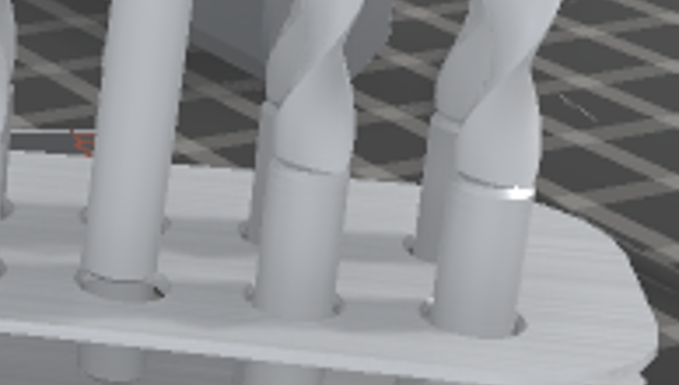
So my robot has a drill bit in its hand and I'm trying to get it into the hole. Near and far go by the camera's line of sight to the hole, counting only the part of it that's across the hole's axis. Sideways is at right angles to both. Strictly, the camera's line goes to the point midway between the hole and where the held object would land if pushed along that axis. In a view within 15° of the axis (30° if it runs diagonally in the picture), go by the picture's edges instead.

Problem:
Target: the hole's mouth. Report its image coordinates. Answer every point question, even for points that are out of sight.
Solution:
(123, 281)
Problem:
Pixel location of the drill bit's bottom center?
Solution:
(117, 271)
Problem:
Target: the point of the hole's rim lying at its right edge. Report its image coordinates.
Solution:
(166, 286)
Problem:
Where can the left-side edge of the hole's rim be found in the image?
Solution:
(80, 277)
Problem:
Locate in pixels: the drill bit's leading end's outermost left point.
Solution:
(87, 266)
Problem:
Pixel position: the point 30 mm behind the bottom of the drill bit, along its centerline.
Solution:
(146, 40)
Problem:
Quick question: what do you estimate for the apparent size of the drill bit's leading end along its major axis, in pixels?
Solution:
61 px
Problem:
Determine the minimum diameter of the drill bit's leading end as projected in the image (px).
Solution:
24 px
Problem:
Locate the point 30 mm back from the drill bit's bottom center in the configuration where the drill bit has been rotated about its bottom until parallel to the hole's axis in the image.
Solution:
(138, 39)
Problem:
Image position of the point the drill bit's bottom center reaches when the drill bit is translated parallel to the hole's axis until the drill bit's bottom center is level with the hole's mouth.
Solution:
(116, 280)
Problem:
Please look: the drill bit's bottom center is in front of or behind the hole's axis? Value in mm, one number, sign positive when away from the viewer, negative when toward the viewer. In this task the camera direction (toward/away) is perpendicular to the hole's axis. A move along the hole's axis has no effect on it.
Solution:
0
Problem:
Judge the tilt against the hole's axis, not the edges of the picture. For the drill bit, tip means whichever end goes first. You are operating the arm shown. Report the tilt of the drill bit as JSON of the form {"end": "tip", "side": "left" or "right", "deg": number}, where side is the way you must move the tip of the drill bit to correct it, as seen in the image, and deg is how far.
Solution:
{"end": "tip", "side": "right", "deg": 2}
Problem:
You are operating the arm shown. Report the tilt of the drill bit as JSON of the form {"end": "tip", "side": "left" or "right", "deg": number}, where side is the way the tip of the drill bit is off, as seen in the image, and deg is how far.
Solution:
{"end": "tip", "side": "left", "deg": 2}
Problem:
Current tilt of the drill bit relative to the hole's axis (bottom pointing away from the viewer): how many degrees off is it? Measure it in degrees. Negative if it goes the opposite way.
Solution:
0
